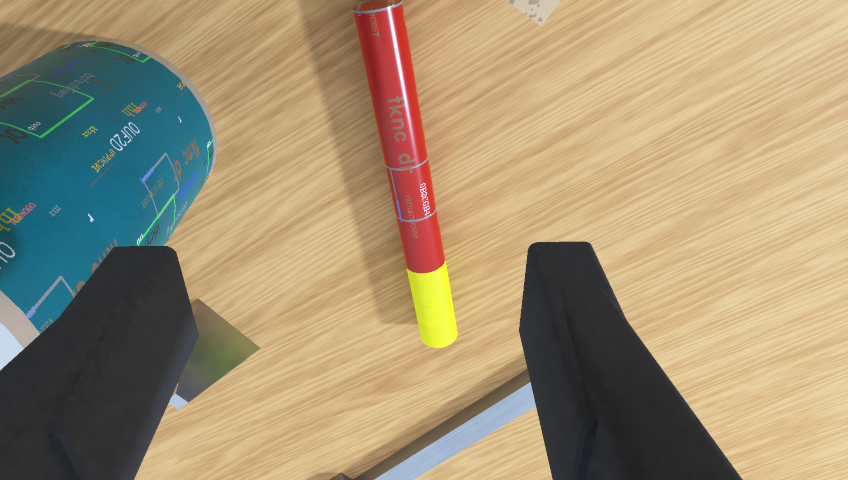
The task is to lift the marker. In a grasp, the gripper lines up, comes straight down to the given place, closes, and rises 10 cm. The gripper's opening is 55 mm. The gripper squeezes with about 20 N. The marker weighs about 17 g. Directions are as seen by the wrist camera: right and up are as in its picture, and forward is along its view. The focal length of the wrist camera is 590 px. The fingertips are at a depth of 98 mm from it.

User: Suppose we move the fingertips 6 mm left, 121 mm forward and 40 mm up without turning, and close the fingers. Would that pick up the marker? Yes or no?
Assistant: Yes

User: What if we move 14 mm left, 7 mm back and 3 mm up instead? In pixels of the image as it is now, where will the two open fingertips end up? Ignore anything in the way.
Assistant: [81, 278] and [440, 274]

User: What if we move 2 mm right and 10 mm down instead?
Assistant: [201, 355] and [534, 350]

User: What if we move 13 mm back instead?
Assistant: [153, 302] and [537, 297]

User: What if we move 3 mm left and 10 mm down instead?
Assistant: [169, 354] and [502, 350]
